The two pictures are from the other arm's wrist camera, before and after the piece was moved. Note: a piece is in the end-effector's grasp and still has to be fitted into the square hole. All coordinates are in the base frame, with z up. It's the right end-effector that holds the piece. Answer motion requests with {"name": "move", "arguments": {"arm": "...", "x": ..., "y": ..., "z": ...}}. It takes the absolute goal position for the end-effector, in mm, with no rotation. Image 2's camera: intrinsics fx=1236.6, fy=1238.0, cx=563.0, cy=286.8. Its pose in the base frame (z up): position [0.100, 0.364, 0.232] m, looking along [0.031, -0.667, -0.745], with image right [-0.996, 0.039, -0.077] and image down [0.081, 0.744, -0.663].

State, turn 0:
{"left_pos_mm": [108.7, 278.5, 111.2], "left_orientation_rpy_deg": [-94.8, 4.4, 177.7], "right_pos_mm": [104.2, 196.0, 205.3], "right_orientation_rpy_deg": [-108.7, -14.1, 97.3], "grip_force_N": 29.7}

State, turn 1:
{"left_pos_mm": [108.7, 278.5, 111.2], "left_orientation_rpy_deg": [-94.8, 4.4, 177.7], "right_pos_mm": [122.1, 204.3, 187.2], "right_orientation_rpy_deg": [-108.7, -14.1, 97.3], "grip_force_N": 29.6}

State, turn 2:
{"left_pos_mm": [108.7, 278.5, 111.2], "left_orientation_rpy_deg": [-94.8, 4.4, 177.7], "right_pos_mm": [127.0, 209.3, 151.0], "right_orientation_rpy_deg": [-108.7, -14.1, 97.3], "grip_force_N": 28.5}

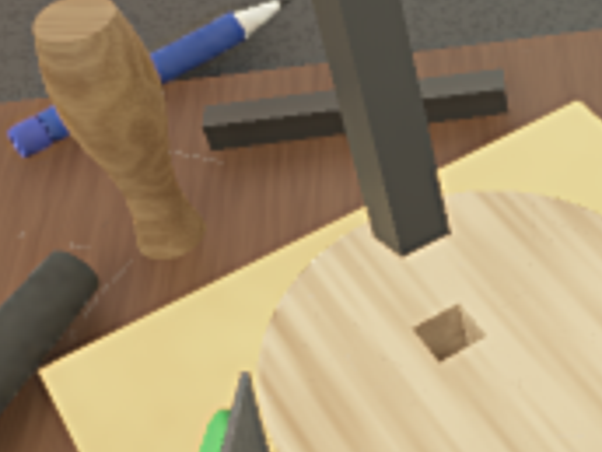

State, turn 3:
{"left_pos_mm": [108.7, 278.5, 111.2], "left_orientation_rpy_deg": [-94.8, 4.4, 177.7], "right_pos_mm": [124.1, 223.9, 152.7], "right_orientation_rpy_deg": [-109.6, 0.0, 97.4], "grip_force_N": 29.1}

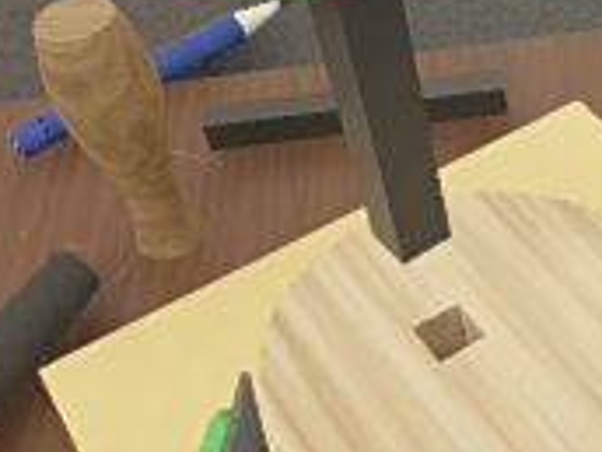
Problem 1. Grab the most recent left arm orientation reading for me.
[-94.8, 4.4, 177.7]
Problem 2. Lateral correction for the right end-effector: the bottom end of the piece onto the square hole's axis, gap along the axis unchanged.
{"name": "move", "arguments": {"arm": "right", "x": 122.3, "y": 220.9, "z": 152.7}}
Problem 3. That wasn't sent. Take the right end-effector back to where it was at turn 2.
{"name": "move", "arguments": {"arm": "right", "x": 127.0, "y": 209.3, "z": 151.0}}
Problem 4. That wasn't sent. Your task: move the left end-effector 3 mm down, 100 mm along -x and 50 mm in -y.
{"name": "move", "arguments": {"arm": "left", "x": 8.7, "y": 228.5, "z": 108.2}}
